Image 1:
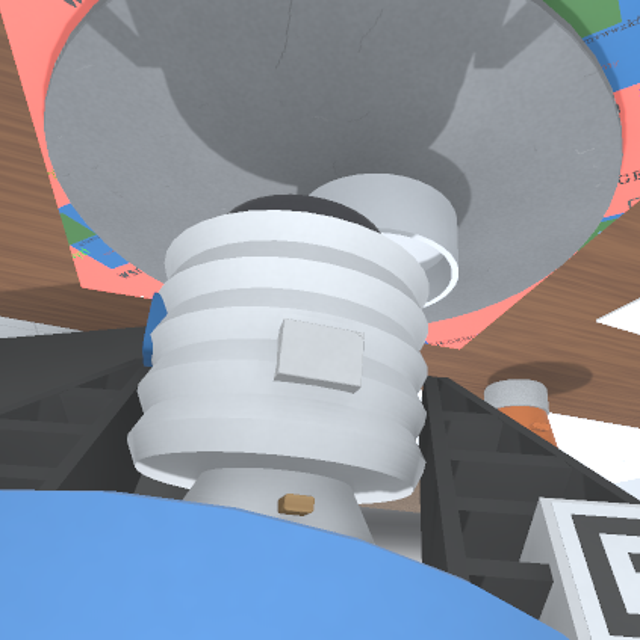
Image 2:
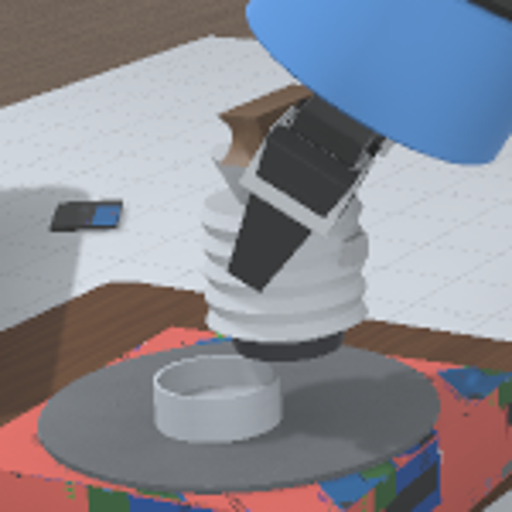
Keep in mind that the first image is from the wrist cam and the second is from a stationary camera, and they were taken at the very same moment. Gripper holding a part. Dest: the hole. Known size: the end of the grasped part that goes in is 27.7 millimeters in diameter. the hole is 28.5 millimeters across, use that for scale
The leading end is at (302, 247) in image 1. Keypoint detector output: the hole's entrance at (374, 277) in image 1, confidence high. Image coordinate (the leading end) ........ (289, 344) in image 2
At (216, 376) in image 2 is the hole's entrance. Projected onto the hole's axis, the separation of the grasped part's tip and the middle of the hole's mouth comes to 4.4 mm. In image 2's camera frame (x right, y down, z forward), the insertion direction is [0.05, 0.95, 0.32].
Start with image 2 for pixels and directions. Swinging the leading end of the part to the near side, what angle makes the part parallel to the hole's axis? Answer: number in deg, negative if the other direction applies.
-1
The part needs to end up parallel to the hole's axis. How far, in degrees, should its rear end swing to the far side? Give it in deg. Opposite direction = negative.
-1
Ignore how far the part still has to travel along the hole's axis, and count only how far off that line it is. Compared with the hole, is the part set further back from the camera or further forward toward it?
Further back
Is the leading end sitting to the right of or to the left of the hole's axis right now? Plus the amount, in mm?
18 mm right
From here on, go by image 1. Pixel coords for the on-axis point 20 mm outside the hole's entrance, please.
(371, 377)
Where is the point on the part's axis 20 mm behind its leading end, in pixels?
(289, 363)
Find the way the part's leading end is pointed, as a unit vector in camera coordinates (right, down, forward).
[0.07, -0.93, 0.37]
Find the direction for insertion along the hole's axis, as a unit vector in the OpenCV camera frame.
[0.05, -0.92, 0.38]
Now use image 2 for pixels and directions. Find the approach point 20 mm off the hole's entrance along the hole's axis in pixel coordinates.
(210, 298)
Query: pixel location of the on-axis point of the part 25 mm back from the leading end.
(282, 247)
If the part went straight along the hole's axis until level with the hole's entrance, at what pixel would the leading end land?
(290, 361)
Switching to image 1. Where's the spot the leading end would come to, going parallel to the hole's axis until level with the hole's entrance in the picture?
(304, 224)
